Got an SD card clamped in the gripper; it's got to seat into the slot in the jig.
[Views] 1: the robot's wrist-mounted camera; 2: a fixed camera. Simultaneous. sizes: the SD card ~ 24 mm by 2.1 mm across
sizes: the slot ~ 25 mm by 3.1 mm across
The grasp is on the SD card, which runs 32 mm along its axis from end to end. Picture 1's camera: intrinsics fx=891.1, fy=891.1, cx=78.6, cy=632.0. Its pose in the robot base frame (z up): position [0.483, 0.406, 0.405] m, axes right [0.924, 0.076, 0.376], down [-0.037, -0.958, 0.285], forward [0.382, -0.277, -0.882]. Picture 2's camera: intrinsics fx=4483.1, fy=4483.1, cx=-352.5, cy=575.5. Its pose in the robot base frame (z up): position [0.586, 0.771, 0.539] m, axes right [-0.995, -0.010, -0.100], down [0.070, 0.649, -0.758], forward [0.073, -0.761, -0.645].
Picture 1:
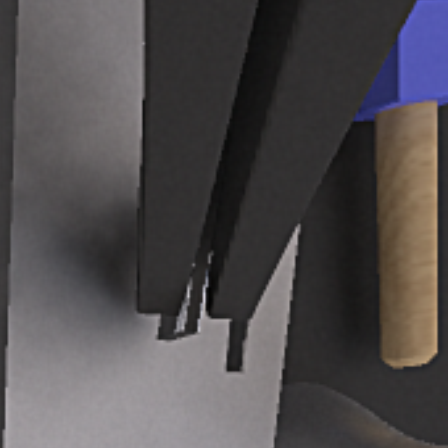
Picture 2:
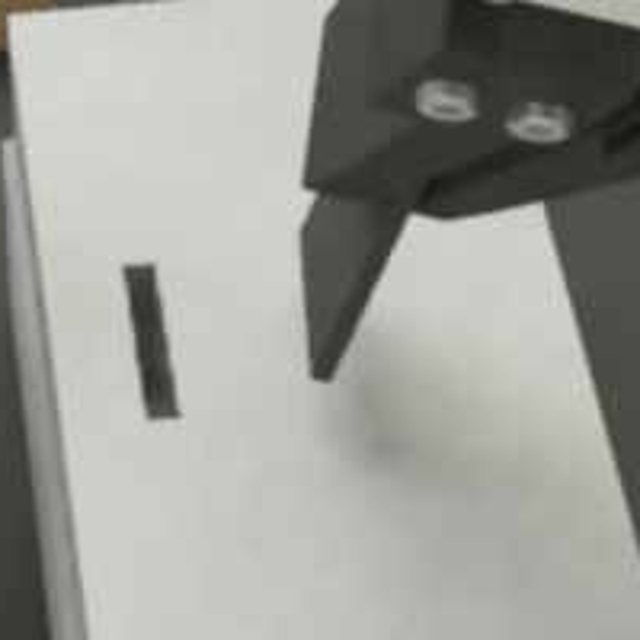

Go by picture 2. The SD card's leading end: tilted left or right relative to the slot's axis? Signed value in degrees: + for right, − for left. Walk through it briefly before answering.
Leading end at x=313, y=308
10 mm back along its center line: x=350, y=227
If it were straight, that would be at x=312, y=224
The difference has a component of 38.4 px right
At about 10.64 px/mm, that's 38.4 / 10.64 = 3.6 mm
Its tail end leans asin(3.6 / 10) = 21° that way, so its leading end points left
=> -21

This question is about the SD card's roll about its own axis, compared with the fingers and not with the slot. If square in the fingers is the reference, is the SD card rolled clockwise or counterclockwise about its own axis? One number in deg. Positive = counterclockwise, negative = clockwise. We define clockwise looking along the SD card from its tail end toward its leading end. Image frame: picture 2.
-5

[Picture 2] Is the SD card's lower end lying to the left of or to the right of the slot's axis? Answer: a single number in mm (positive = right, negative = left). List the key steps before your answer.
Leading end at x=313, y=308, slot at x=150, y=338
Gap along the axis ≈ 4.7 mm
Pushed straight in, it lands at x=313, y=346
Its miss has a component of 162.3 px right
Scale that way ≈ 10.33 px/mm
Offset = 162.3 / 10.33 = 15.7 mm
=> 15.7

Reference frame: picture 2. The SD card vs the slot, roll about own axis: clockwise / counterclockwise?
clockwise

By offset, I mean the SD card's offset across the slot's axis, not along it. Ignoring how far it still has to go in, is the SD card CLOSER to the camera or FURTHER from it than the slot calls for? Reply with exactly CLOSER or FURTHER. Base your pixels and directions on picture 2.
CLOSER

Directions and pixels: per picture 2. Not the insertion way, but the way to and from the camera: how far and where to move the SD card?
1.9 mm farther from the camera

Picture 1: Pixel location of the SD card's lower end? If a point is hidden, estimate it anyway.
x=175, y=259

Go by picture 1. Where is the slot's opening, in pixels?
x=242, y=293

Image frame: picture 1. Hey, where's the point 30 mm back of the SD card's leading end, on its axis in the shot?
x=204, y=230

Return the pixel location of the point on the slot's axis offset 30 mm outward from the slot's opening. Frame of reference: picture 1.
x=359, y=282

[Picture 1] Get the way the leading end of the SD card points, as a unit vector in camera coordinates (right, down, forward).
[-0.02, -0.28, 0.96]

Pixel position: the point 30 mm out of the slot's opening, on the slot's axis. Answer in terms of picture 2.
x=141, y=85

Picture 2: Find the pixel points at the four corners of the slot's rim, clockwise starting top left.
x=123, y=264, x=154, y=261, x=179, y=416, x=147, y=419

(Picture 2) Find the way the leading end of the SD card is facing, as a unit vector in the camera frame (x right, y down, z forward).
[-0.27, 0.73, 0.63]

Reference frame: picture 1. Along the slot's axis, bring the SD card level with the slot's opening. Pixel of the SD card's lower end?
x=161, y=262

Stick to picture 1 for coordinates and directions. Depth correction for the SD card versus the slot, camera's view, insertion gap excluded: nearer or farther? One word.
farther

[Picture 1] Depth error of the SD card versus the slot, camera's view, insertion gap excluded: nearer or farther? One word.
nearer
